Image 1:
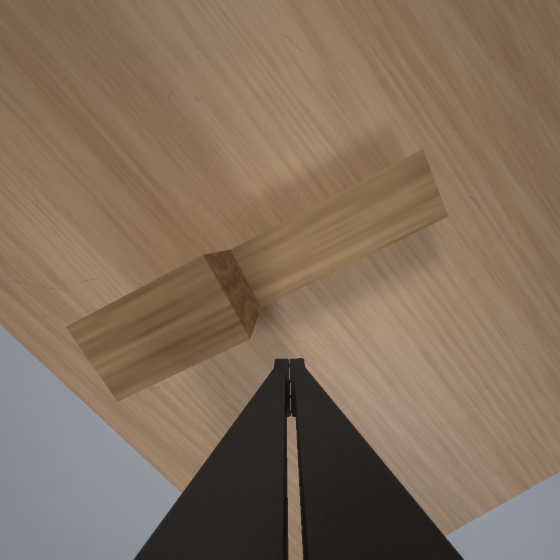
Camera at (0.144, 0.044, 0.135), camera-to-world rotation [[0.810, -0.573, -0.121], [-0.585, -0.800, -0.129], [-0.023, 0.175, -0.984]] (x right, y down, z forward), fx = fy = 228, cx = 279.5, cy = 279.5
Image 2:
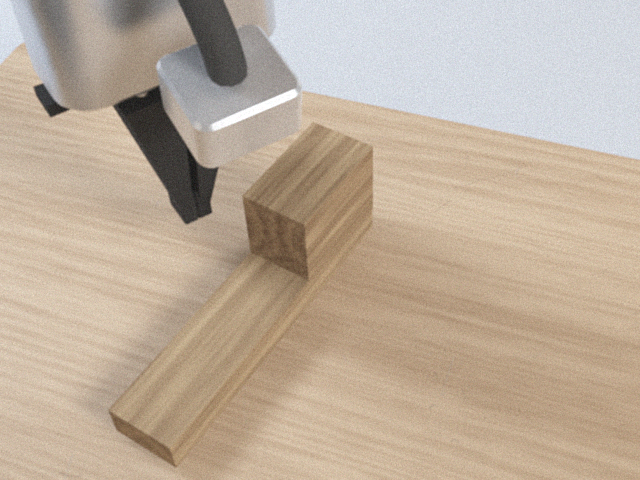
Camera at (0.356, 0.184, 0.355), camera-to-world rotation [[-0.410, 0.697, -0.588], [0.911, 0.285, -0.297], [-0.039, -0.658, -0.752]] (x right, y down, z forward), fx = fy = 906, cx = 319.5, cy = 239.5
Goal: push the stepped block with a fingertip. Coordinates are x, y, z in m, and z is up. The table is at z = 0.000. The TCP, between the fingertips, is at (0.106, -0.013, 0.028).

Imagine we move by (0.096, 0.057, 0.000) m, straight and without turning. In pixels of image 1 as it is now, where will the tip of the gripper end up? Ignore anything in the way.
(393, 159)

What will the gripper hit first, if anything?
Nothing

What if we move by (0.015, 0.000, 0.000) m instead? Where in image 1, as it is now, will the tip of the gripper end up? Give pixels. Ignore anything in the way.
(313, 359)
